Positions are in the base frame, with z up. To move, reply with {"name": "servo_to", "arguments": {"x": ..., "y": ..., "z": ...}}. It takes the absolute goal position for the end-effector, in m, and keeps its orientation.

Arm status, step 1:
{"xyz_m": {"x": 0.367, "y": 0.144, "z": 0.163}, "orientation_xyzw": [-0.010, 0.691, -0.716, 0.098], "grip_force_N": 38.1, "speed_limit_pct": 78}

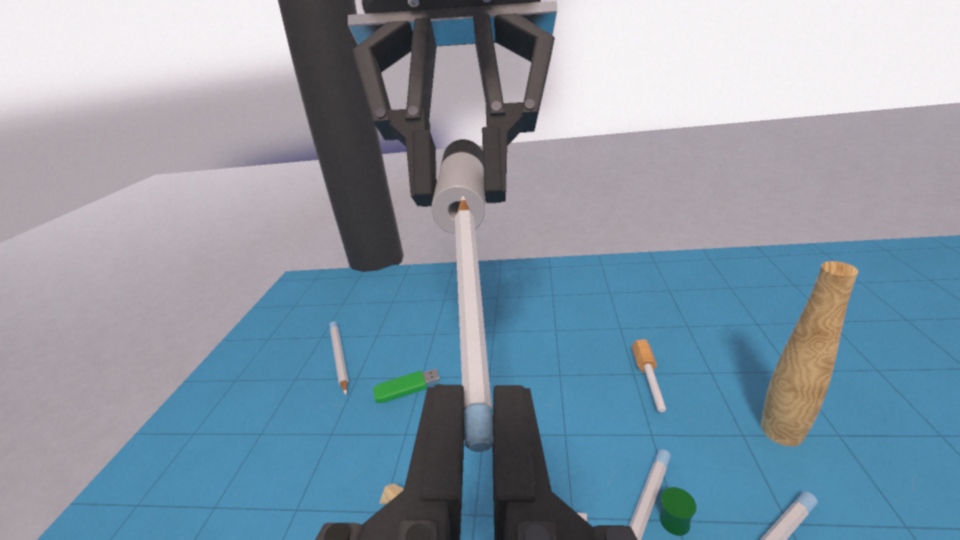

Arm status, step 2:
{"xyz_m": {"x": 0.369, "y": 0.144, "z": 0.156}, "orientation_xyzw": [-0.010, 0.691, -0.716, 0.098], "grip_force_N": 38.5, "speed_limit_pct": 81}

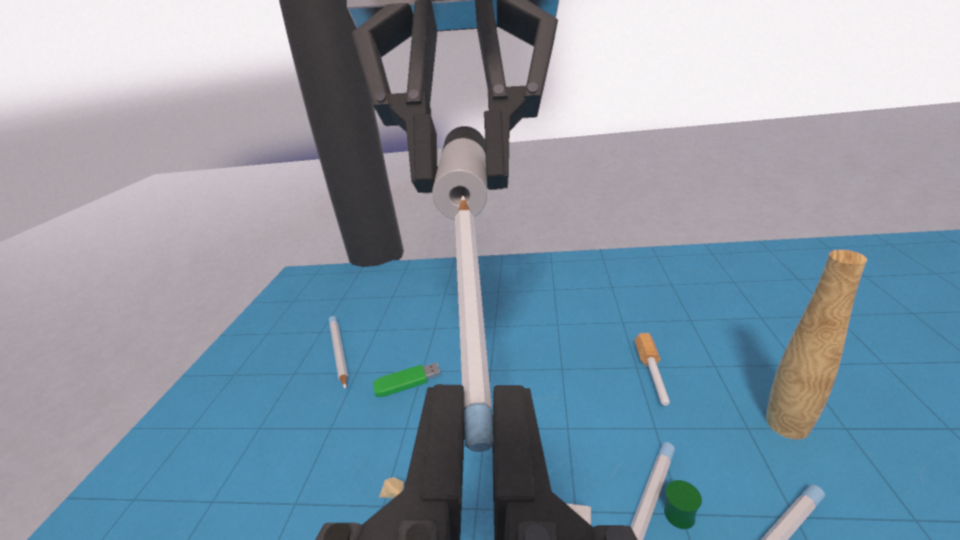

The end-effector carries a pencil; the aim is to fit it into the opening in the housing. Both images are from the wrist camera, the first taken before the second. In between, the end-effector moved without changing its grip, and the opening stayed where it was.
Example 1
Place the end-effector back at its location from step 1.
{"name": "servo_to", "arguments": {"x": 0.367, "y": 0.144, "z": 0.163}}
